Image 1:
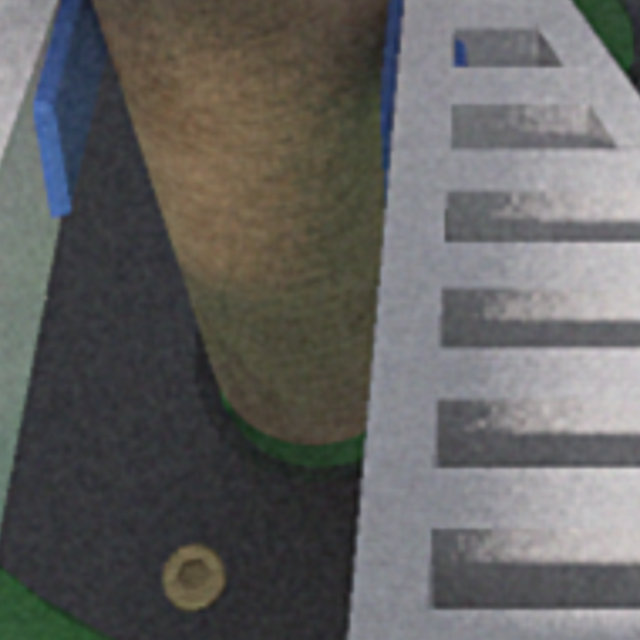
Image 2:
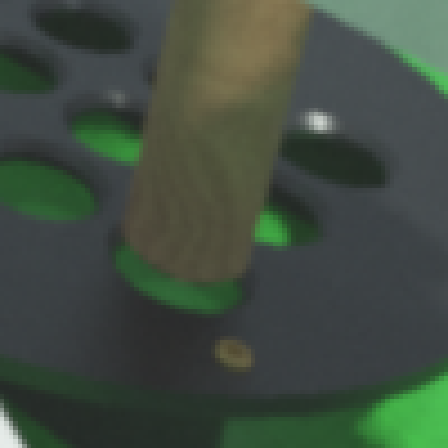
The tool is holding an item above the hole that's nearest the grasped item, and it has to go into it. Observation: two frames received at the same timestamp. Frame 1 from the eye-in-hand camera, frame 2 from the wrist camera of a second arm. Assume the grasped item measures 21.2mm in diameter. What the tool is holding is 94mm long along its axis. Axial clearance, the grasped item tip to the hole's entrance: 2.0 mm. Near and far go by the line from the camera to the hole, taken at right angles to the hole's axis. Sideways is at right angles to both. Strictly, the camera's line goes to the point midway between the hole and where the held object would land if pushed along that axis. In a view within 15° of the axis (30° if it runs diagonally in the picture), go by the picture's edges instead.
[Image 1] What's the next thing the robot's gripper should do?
It's lined up and straight, so push it straight in.
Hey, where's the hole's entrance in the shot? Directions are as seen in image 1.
x=323, y=349
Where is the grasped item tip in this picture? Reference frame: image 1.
x=320, y=342
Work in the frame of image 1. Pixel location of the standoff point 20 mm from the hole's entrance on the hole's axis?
x=306, y=271
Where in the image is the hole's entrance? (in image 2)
x=180, y=260
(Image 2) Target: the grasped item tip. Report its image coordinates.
x=182, y=251
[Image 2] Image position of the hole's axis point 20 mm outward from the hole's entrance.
x=205, y=161
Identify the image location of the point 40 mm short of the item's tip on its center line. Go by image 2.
x=232, y=45
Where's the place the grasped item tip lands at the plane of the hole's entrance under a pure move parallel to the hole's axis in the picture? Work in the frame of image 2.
x=180, y=260
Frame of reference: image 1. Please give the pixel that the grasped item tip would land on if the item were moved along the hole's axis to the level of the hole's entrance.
x=322, y=350
